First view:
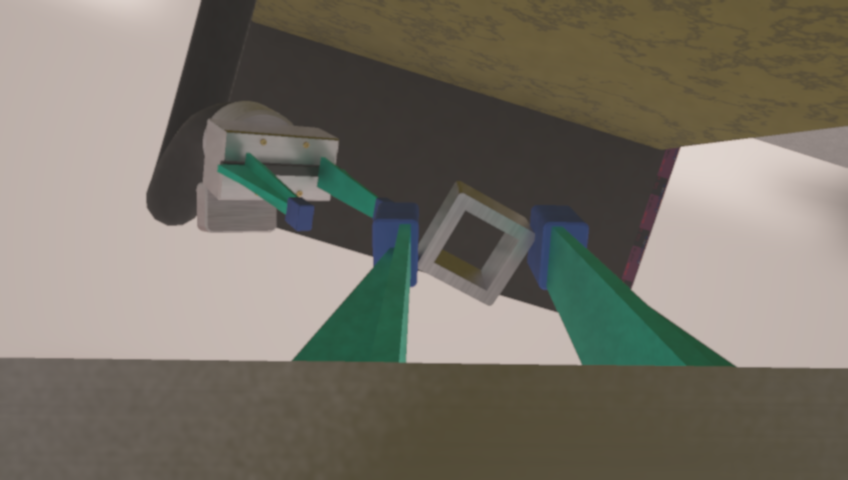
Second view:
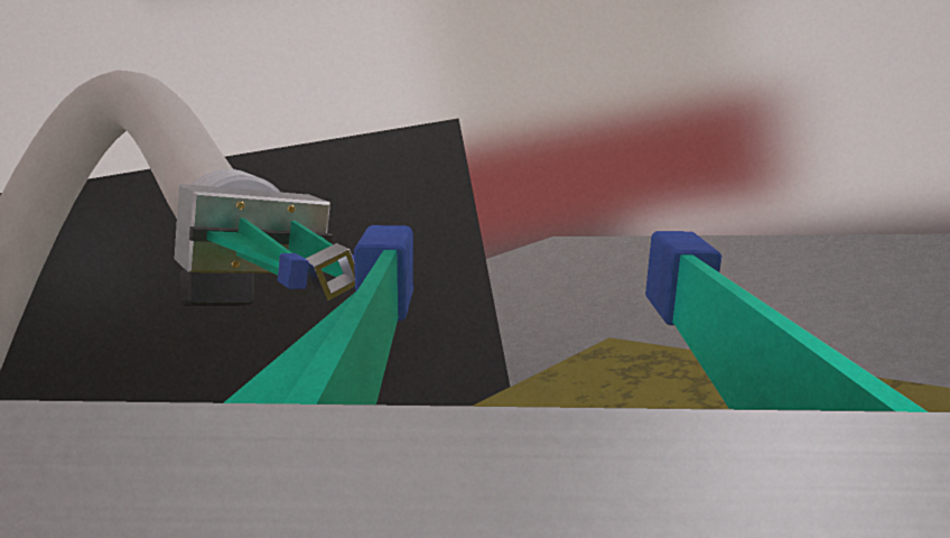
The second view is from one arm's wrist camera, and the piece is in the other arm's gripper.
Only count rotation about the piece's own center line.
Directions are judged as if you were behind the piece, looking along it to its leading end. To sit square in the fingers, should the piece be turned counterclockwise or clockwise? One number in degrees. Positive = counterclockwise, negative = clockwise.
28

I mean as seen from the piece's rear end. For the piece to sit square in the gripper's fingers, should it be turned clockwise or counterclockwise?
counterclockwise

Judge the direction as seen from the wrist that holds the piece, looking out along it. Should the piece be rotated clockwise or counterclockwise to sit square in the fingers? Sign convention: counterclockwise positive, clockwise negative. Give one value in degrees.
28

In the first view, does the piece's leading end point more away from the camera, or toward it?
away
